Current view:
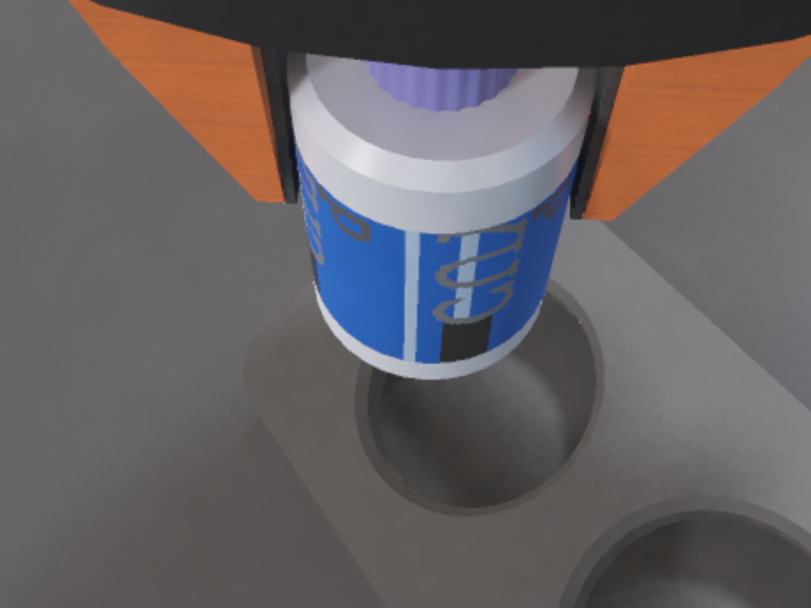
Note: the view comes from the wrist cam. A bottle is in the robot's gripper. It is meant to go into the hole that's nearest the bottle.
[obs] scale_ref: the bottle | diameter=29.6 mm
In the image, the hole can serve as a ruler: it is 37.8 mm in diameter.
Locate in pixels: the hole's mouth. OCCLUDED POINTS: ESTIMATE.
(474, 382)
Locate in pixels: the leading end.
(429, 280)
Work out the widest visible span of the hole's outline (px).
243 px
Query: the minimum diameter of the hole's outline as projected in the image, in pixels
218 px
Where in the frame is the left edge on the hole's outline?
(363, 398)
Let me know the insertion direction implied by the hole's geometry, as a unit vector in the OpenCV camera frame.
[0.38, 0.45, 0.81]
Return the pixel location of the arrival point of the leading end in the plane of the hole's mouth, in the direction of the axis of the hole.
(505, 363)
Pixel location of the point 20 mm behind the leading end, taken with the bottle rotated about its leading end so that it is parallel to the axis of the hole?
(366, 210)
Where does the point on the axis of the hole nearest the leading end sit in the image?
(392, 303)
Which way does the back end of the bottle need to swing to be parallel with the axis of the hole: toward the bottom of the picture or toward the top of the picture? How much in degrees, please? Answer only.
down, 3°
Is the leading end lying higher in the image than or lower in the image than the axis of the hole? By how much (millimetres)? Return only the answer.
higher, 2.4 mm
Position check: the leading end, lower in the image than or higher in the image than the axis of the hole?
higher
